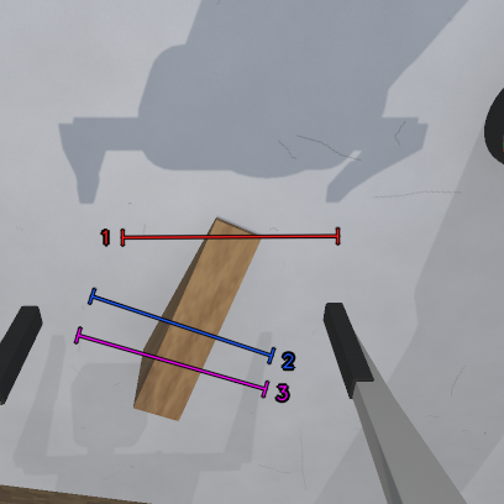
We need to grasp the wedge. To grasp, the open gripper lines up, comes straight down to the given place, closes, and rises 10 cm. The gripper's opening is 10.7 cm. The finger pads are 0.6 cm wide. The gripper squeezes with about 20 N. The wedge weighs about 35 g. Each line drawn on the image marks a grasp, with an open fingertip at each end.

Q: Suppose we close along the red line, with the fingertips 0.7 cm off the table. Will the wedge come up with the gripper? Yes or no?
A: No
